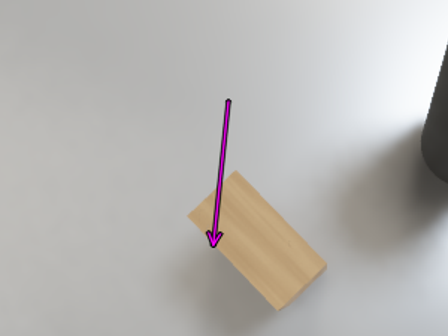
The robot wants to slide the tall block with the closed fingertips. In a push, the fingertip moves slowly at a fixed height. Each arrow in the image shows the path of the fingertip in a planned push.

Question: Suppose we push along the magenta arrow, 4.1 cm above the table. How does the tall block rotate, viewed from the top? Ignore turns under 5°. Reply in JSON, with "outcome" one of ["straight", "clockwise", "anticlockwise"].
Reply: {"outcome": "anticlockwise"}
